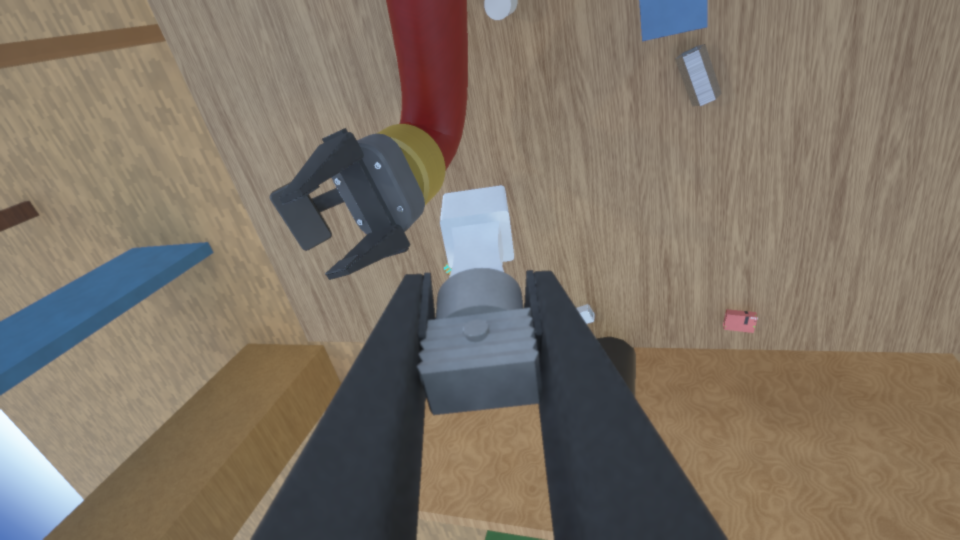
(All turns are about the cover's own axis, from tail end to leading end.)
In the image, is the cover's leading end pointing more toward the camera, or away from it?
Away

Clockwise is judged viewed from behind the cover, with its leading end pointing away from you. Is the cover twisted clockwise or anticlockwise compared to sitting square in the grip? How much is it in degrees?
7° anticlockwise

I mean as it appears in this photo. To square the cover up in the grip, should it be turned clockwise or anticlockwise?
Clockwise

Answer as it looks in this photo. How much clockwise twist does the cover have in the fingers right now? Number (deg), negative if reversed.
-7
